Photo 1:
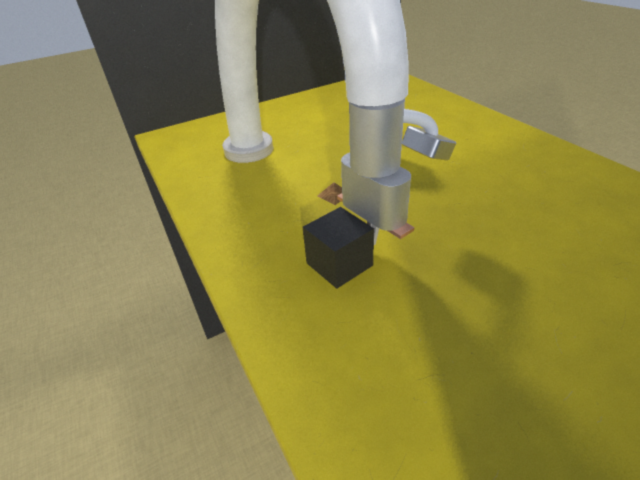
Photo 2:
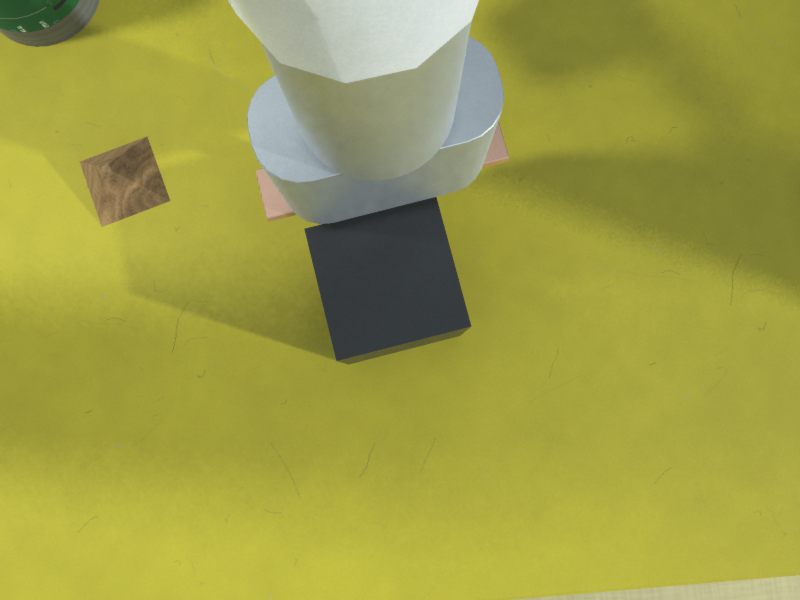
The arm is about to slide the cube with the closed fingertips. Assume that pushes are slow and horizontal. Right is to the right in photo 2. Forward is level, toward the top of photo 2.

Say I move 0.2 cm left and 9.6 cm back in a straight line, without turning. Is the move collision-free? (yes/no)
no
